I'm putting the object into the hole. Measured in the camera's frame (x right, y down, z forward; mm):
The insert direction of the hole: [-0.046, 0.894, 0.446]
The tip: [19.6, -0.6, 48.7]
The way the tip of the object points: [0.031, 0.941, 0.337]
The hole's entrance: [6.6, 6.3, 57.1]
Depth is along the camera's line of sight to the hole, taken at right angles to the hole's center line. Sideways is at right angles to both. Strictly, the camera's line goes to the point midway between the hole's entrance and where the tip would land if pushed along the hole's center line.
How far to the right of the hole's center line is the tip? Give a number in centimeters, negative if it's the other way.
1.33
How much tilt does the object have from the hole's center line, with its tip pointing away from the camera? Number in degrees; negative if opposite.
-5
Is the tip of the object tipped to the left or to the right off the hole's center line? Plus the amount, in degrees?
Right, 6°
